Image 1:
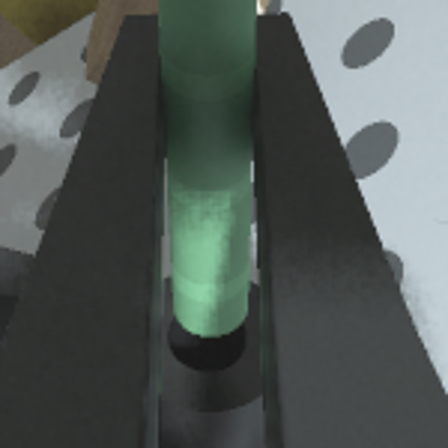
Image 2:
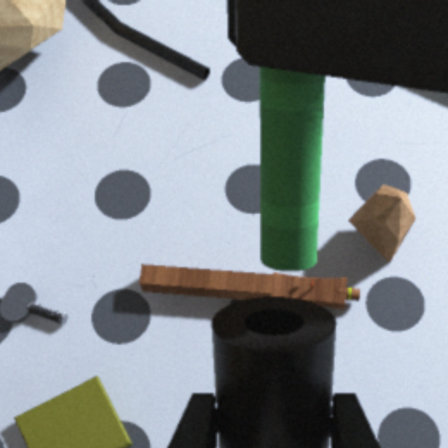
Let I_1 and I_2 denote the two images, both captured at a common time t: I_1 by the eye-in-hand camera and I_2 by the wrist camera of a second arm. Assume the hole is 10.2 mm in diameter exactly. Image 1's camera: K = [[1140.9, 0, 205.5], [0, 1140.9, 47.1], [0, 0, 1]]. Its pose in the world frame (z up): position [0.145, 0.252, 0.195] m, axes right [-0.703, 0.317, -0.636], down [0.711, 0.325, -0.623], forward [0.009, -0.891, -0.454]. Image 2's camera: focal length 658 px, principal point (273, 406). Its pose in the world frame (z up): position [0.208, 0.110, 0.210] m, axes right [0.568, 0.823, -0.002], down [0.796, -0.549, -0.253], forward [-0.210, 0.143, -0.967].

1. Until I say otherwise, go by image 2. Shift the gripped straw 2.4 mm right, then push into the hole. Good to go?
Not yet. That move goes the wrong way. Swing the gripped straw's back end 3° to the far side, pivoting on its tip. Shift the gripped straw 2.4 mm left. Then slide it straight in.
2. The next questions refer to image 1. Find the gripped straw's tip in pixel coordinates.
(210, 304)
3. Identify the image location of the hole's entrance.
(207, 336)
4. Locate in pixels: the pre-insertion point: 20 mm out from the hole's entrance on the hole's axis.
(213, 241)
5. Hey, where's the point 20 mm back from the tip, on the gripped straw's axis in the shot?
(209, 197)
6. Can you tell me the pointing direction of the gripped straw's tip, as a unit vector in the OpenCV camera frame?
[0.01, 0.73, 0.68]
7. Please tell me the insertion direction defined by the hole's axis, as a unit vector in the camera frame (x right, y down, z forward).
[-0.04, 0.73, 0.68]
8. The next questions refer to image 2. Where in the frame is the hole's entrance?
(273, 321)
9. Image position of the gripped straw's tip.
(288, 259)
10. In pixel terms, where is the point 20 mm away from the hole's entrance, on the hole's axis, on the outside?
(273, 202)
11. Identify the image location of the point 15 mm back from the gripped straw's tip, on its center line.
(290, 164)
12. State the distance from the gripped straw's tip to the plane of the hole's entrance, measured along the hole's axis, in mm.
10.8
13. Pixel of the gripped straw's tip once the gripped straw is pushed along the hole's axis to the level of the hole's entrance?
(287, 321)
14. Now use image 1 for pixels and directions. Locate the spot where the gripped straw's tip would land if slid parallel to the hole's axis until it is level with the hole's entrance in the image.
(207, 353)
